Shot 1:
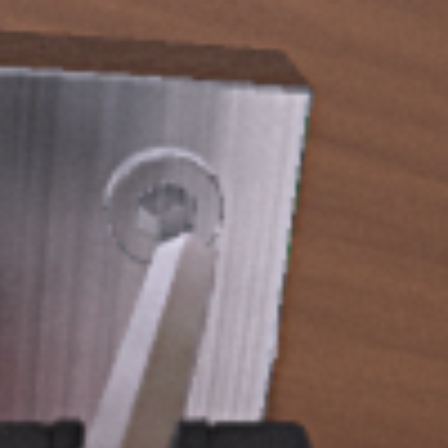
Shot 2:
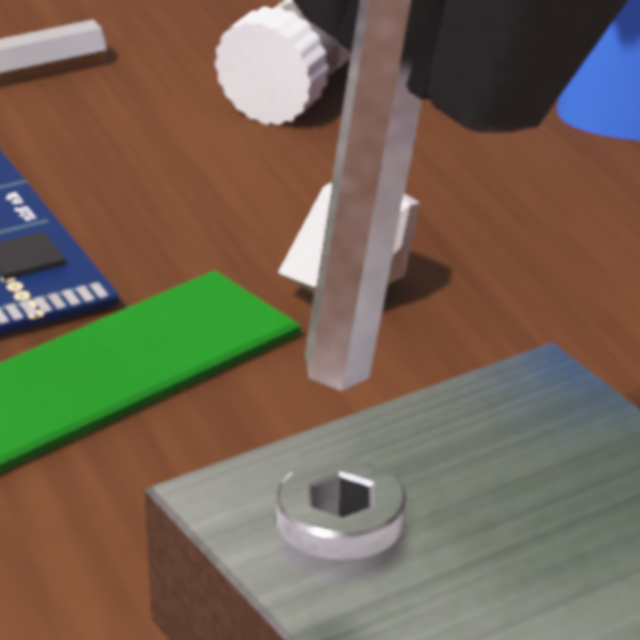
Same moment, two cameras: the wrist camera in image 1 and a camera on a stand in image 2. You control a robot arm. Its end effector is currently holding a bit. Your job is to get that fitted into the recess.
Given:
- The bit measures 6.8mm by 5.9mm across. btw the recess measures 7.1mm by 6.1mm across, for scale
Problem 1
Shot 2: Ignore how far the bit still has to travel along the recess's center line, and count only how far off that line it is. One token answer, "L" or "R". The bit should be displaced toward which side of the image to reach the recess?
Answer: R

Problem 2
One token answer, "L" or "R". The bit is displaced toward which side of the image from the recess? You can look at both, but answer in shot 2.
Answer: L

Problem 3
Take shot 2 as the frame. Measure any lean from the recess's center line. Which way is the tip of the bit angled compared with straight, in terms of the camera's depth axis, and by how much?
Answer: Away from the camera, 11.5°

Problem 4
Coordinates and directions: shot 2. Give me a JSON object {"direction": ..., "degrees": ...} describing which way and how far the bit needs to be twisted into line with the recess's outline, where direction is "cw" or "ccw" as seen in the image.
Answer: {"direction": "cw", "degrees": 5.6}

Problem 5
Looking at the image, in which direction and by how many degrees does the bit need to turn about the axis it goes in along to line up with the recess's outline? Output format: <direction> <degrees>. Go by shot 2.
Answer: clockwise 5.6

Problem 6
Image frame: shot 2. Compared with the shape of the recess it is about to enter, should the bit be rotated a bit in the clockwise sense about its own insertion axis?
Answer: Yes

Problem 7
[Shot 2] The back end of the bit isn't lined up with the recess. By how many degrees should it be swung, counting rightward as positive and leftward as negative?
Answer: -6.4°

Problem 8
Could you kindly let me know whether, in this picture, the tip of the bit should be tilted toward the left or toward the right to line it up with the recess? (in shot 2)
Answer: The tip should be tilted toward the right.
